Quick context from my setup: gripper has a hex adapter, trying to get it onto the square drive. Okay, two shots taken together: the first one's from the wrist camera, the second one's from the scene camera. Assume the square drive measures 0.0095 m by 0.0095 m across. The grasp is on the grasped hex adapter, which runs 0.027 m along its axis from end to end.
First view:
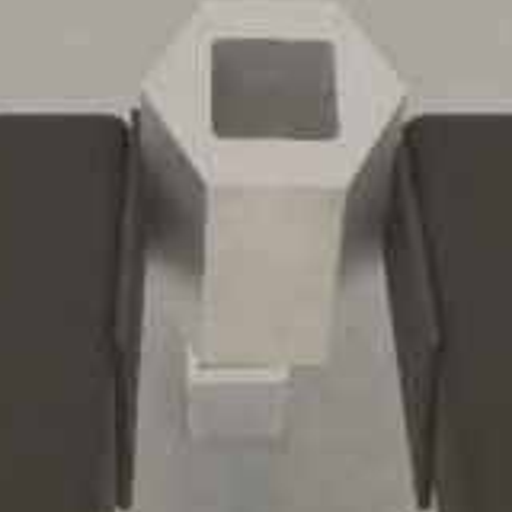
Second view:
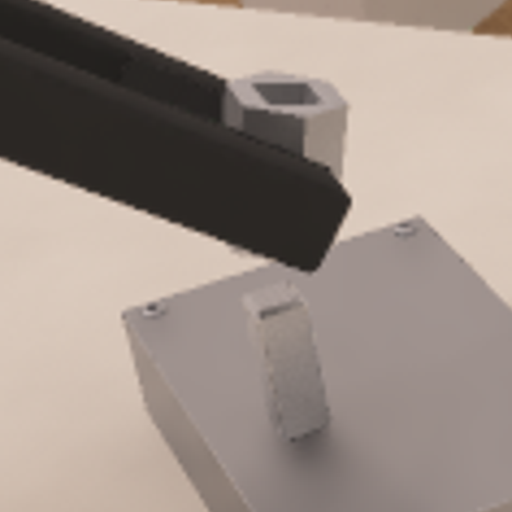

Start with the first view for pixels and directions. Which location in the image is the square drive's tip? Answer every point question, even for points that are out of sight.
(236, 328)
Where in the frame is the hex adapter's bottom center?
(260, 272)
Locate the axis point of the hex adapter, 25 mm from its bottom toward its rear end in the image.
(273, 103)
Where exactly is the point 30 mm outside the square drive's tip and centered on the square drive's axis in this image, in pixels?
(240, 231)
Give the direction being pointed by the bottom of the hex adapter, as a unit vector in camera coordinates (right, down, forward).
[-0.02, 0.70, 0.72]
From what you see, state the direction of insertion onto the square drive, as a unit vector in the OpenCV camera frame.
[0.00, 0.48, 0.88]
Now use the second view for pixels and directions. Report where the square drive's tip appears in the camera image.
(272, 295)
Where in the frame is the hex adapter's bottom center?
(274, 239)
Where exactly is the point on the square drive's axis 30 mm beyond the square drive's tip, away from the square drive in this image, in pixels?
(239, 143)
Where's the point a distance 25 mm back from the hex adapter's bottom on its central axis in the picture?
(286, 104)
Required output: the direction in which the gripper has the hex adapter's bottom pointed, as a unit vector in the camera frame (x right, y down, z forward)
[-0.17, 0.89, 0.43]
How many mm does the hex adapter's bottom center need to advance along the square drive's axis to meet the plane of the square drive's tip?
11.8 mm
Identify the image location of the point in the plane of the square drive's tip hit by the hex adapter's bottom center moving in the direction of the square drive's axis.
(286, 297)
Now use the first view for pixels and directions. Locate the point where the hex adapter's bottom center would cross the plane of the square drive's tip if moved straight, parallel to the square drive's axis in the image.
(258, 308)
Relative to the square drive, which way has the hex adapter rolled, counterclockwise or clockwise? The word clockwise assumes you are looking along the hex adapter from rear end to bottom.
clockwise
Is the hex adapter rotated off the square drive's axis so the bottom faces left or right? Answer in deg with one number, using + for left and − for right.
1.3
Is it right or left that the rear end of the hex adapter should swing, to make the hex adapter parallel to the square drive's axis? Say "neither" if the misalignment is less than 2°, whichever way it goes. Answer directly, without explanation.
neither
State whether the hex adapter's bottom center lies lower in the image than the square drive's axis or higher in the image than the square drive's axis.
higher
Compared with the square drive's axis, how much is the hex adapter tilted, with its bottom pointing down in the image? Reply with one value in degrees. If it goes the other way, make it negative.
15.5
